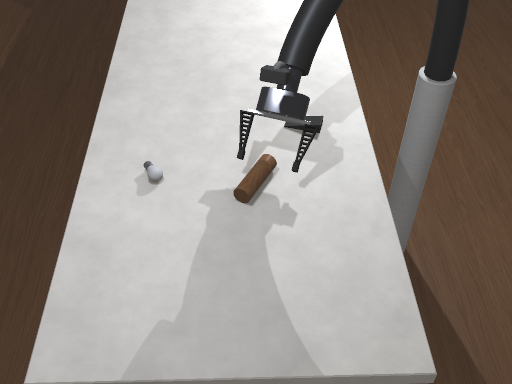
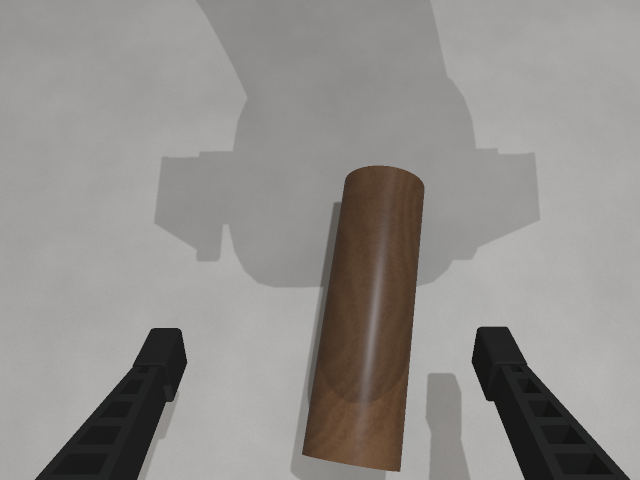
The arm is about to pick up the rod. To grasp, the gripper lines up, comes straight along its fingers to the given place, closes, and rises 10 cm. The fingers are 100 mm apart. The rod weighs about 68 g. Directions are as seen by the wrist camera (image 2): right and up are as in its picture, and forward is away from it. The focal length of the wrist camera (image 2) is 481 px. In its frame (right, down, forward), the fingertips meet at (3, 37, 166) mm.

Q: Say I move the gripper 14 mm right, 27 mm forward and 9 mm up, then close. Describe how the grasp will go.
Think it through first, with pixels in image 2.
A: Open fingertips: (238, 309) and (486, 308)
Their height above the table: 19 mm
Way in: clear.
The fingers overlap it by 34 mm from their tips.
Width at the pads: 37 mm
Once gripped, the pads press on it about 10° from head-on.
Weight: about 68 g
Center of mass: (369, 309)
The pads can hold that.
Answer: It's held firmly, and lifts cleanly.

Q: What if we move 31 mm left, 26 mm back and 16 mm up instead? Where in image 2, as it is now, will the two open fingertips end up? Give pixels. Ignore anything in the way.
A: (52, 312) and (394, 310)

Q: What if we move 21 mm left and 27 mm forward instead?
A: (151, 331) and (399, 330)
